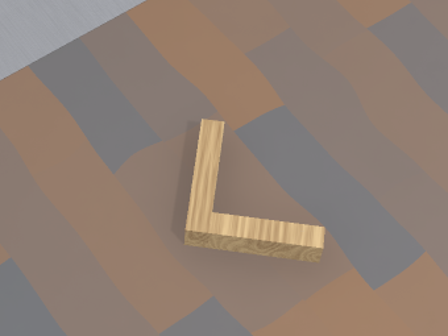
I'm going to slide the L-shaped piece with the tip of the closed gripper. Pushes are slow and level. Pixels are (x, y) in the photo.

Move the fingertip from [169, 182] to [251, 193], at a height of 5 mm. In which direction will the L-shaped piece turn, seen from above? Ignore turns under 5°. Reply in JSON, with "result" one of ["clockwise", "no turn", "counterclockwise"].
{"result": "clockwise"}
